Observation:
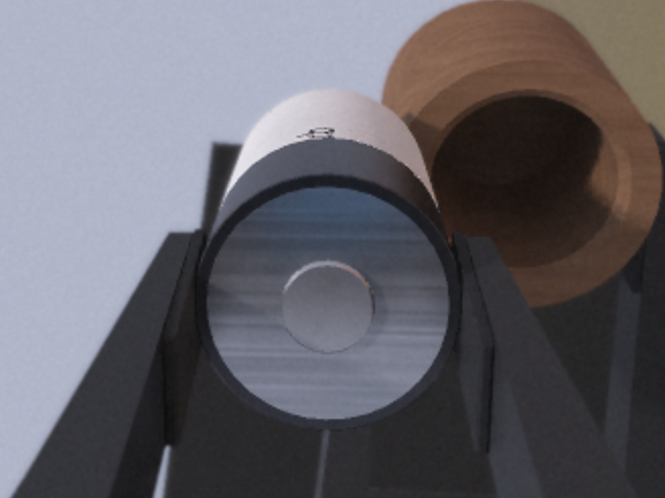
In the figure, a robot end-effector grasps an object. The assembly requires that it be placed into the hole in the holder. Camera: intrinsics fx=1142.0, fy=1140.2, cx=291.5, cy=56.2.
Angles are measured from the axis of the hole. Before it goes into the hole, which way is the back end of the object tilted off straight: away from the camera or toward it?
The back end is tilted 9° toward the camera.
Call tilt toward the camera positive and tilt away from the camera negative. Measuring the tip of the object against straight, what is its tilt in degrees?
-9°
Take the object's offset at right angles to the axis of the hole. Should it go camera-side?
No.
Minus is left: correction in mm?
33 mm
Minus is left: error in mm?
-33 mm
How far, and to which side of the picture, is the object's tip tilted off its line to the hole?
2° to the left
